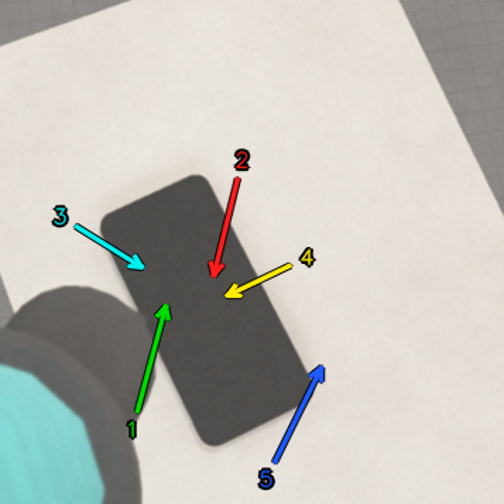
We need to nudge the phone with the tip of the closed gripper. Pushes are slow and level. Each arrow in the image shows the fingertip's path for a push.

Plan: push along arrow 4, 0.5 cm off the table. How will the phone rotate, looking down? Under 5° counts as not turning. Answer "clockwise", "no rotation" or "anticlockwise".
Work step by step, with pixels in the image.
The push goes from [289, 265] to [227, 295].
In the image, it goes mostly left.
The center of mass is at [204, 306].
The push's line passes through the center of mass.
Pushing left, through the center of mass, slides it with almost no turn.
Answer: no rotation
